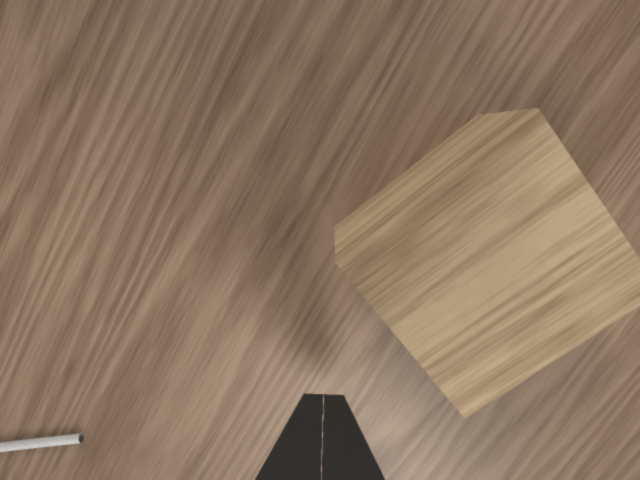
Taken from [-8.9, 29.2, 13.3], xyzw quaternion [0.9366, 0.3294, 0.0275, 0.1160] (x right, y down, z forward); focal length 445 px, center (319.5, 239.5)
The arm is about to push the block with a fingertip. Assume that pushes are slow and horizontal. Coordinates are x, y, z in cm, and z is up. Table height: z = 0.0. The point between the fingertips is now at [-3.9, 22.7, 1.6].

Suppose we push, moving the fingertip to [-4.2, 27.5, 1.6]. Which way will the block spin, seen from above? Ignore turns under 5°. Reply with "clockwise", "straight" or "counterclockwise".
straight

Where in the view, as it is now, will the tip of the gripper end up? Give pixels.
[425, 288]
